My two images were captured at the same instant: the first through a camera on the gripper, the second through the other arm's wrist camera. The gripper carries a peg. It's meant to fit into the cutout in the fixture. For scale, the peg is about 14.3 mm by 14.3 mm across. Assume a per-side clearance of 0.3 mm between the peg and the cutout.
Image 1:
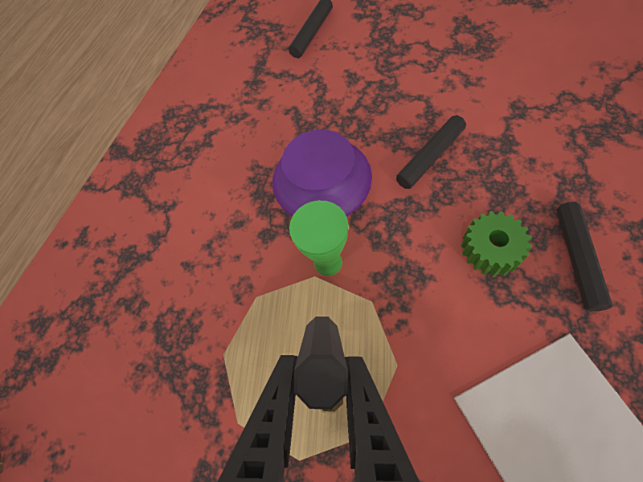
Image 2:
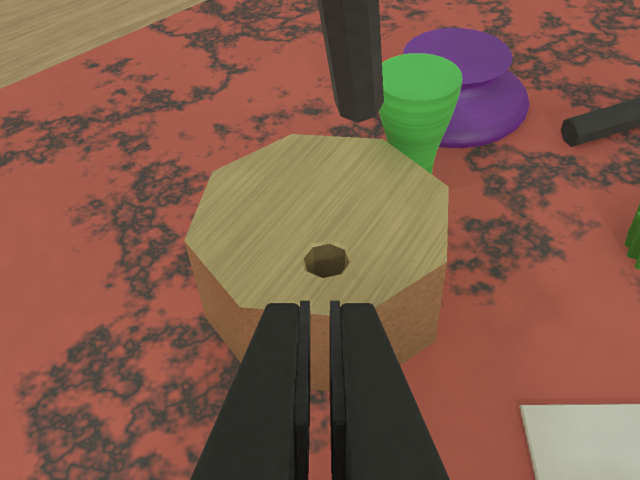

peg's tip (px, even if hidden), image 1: (321, 331)
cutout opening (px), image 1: (329, 396)
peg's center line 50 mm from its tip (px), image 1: (321, 358)
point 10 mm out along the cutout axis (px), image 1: (327, 395)
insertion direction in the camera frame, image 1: [0.11, 0.42, 0.90]
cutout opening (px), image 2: (326, 258)
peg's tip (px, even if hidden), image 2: (359, 103)
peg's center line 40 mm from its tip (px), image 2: (349, 15)
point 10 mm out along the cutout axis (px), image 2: (325, 238)
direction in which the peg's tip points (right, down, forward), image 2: [0.12, 0.37, 0.92]
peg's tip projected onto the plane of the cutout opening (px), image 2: (359, 212)
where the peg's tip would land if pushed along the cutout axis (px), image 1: (331, 348)
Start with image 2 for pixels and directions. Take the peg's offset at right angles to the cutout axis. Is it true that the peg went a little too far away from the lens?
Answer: Yes
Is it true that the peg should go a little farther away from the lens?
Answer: No
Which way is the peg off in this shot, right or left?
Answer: It's off to the right.
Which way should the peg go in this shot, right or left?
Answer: It should go left.
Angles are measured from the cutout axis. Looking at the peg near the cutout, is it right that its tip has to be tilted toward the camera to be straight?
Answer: Yes
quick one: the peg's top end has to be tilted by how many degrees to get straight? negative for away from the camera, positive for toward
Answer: -22°
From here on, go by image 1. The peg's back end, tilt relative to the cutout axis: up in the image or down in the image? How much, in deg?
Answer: down, 21°
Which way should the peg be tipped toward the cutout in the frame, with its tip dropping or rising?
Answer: dropping
